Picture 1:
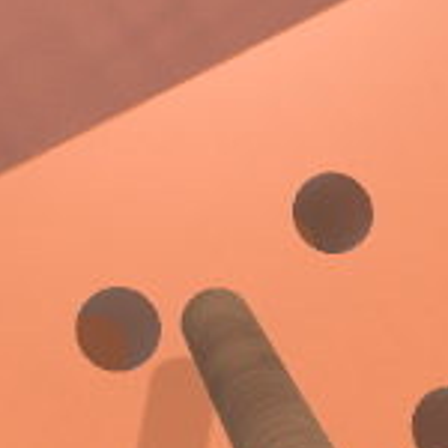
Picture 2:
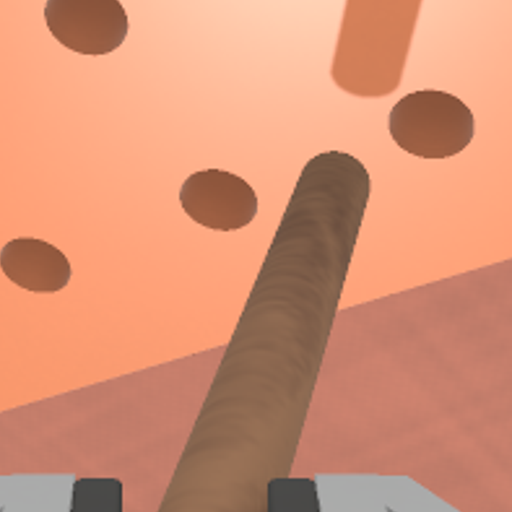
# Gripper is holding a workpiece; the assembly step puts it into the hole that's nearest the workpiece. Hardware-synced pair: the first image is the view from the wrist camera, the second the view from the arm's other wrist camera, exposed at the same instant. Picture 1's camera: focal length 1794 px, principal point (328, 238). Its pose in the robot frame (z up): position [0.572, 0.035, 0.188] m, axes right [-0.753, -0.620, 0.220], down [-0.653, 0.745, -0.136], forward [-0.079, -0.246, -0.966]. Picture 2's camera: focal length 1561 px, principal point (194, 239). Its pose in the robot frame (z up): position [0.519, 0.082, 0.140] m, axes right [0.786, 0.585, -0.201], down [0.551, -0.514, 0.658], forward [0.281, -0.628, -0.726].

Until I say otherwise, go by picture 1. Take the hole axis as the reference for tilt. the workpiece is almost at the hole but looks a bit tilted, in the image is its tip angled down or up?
its tip is angled up.
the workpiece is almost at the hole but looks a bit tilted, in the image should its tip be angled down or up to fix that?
its tip should be angled down.
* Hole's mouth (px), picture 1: (118, 329)
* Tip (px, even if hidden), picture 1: (215, 320)
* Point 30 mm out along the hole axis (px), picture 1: (163, 292)
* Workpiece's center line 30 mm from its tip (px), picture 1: (275, 436)
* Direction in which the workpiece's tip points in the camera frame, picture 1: [-0.20, -0.22, 0.96]
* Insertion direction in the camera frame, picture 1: [-0.22, 0.14, 0.97]
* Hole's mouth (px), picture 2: (431, 125)
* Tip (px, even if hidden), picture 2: (335, 182)
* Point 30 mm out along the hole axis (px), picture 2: (393, 372)
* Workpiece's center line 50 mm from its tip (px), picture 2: (231, 477)
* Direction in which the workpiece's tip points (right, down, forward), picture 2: [0.20, -0.35, 0.91]
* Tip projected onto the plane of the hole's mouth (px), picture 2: (349, 119)
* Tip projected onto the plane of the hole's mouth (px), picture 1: (199, 329)
